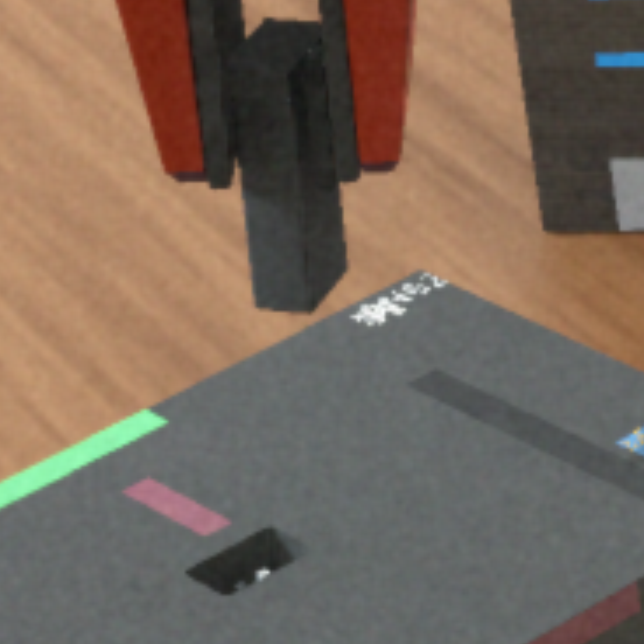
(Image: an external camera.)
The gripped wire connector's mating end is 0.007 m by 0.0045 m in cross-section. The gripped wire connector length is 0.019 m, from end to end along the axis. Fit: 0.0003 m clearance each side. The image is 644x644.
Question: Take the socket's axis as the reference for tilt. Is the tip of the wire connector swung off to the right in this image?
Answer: No.
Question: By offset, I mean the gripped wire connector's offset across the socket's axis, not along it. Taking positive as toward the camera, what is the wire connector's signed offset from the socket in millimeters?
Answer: -11.0 mm
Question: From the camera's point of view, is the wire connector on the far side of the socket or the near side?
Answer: The far side
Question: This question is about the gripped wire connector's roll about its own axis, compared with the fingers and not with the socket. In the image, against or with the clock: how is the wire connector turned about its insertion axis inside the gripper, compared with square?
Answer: with the clock
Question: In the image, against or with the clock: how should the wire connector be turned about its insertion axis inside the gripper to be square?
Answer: against the clock
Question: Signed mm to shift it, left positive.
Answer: 6.8 mm
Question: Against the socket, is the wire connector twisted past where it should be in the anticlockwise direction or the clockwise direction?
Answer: anticlockwise
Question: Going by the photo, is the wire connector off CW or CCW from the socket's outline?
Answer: It's off 30.5° CCW.
